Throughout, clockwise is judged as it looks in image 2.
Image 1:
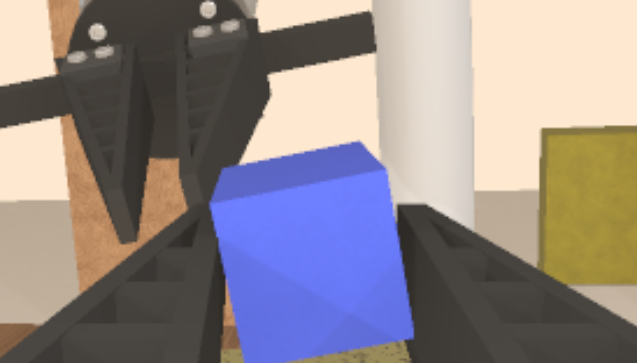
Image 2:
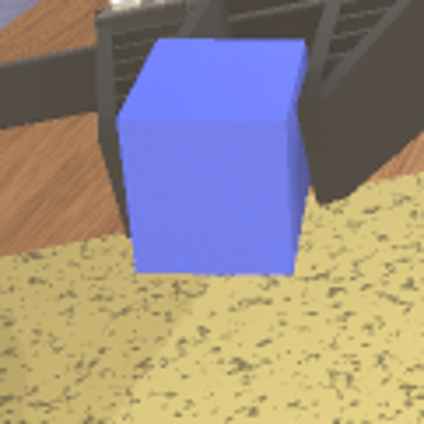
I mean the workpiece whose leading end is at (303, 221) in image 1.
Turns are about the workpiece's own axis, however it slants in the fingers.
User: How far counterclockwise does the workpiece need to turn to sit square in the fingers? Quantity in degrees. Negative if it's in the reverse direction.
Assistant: 11.4
